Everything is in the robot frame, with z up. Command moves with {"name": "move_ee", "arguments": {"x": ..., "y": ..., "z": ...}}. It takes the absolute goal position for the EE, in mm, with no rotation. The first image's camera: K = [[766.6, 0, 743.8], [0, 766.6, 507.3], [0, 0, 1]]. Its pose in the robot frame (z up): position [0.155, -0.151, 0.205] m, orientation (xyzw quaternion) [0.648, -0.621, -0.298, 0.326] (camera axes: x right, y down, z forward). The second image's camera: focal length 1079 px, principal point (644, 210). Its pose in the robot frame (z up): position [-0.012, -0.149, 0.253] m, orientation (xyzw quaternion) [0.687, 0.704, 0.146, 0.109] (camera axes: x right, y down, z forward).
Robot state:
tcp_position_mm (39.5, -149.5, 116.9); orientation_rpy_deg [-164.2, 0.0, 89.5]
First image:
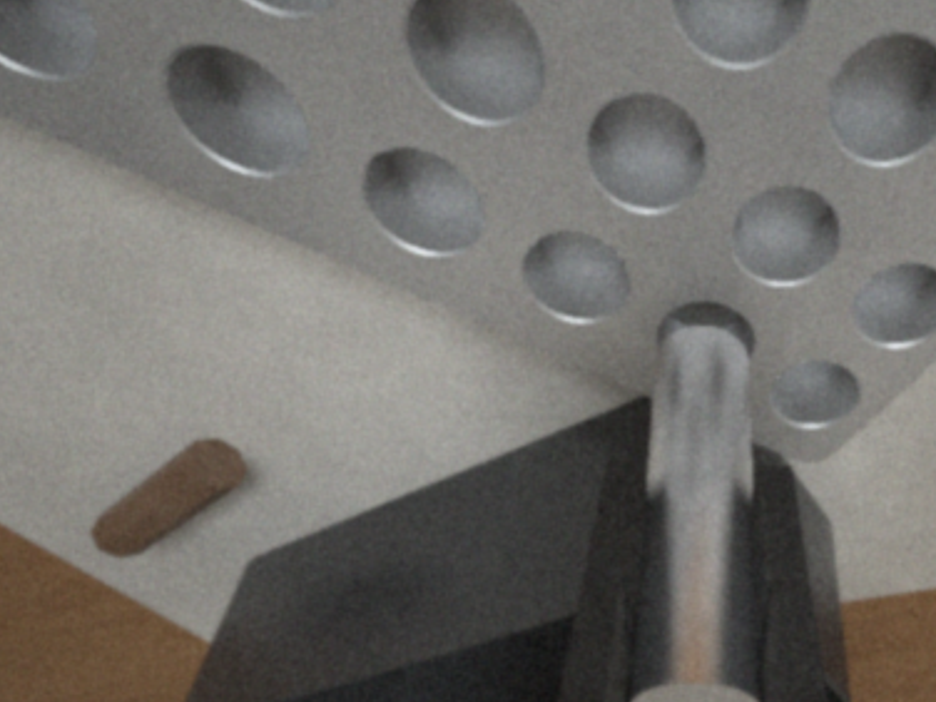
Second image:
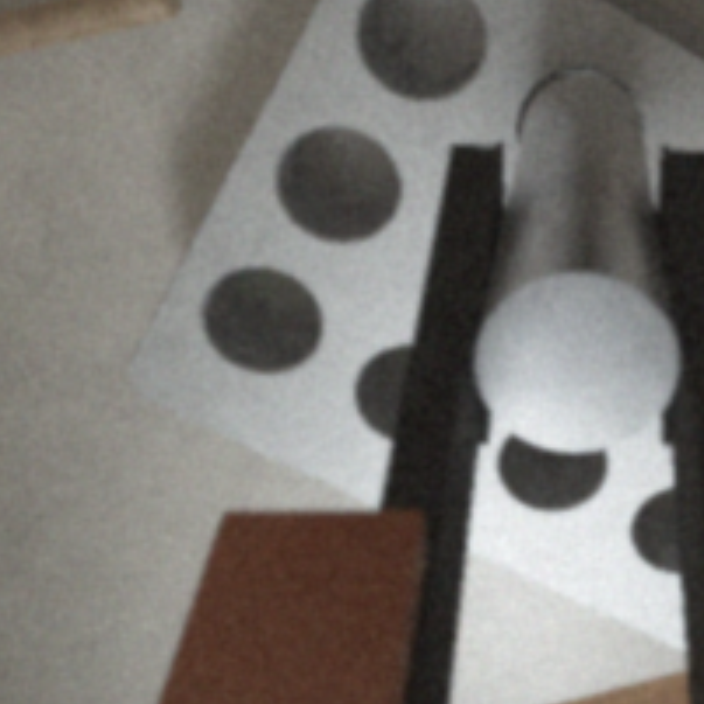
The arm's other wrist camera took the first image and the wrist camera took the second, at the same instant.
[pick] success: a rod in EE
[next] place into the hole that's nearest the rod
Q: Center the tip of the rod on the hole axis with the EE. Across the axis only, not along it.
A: {"name": "move_ee", "arguments": {"x": 40.5, "y": -150.1, "z": 116.9}}
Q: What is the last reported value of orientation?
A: [-164.2, 0.0, 89.5]
